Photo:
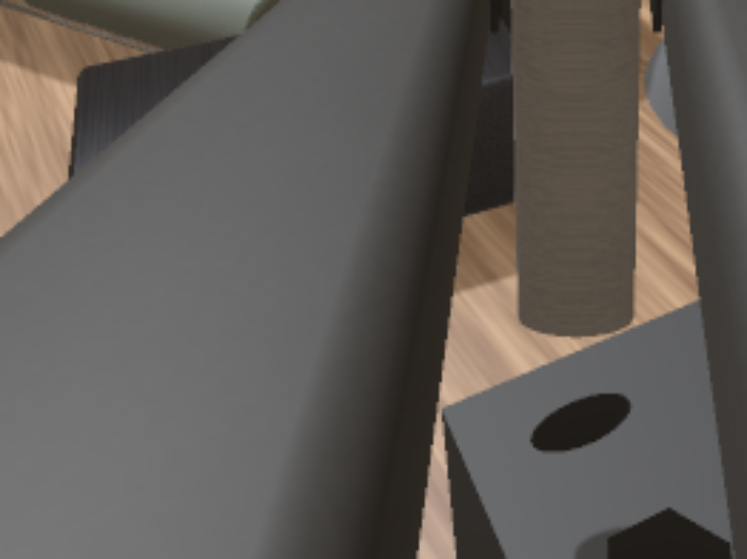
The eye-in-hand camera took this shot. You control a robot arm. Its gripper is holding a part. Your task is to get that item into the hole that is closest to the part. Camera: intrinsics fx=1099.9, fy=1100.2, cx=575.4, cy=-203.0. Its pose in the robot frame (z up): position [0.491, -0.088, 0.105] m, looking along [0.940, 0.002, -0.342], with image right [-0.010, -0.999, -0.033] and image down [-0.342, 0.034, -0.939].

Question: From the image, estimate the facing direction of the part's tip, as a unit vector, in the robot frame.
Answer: [-0.02, 0.03, -1.00]
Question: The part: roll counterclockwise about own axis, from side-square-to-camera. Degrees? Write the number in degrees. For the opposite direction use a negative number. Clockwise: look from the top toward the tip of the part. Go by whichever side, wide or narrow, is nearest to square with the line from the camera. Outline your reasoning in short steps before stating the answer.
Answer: Across its tip, its midline runs from (527, 322) to (624, 322)
Square to the camera, that would run from (527, 322) to (624, 322)
So it's rolled about 0°
So: 0
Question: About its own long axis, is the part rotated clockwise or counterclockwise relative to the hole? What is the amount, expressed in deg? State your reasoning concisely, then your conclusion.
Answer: Across its tip, its midline runs from (527, 322) to (624, 322)
Matched to the hole, that would run from (531, 339) to (618, 306)
So it's rolled about 26° clockwise
So: 26° clockwise
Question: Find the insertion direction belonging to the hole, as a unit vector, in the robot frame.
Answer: [0.00, 0.00, -1.00]
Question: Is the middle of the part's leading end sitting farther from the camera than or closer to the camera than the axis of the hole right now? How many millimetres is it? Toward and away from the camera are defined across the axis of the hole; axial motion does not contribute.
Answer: 4.0 mm closer
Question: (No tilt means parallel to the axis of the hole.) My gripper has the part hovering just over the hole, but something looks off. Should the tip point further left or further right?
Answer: Further right.
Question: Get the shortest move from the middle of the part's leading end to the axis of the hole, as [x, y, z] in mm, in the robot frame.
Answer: [4.0, -0.1, 0.0]
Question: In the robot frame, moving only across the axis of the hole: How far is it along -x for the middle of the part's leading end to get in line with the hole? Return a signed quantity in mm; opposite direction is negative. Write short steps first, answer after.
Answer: Move right ≈ 0.2 mm, along [0.02, -1.00, 0.00]
Move farther from the camera ≈ 4.0 mm, along [1.00, 0.02, 0.00]
x: 0.2 × 0.02 + 4.0 × 1.0 = 4.0 mm
So: -4.0
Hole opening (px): (581, 422)
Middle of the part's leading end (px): (575, 322)
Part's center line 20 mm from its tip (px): (575, 171)
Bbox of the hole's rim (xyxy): [530, 393, 631, 452]
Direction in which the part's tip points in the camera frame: [0.00, 0.94, 0.33]
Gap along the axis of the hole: 19.4 mm
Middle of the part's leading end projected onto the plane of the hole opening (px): (581, 452)
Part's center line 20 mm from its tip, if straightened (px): (569, 173)
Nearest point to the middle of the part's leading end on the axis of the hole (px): (576, 294)
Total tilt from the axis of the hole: 2°
